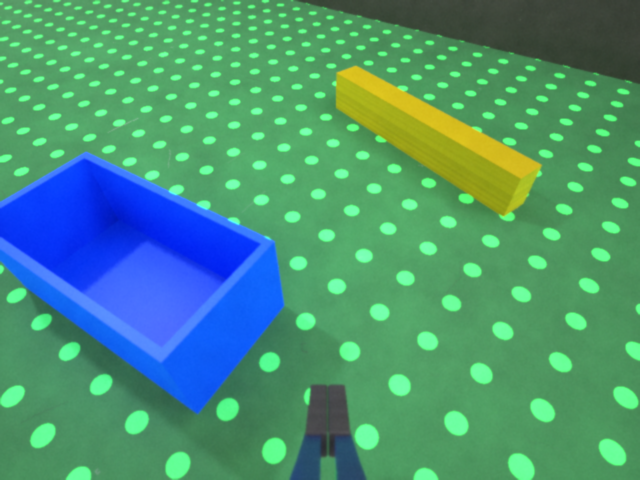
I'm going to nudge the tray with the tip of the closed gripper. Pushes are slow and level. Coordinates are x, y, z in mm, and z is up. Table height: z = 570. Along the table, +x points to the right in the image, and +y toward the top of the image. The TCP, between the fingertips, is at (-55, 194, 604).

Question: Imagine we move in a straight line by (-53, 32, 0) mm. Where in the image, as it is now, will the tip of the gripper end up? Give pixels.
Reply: (197, 316)

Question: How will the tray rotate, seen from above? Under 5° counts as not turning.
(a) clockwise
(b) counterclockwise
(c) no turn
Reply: c
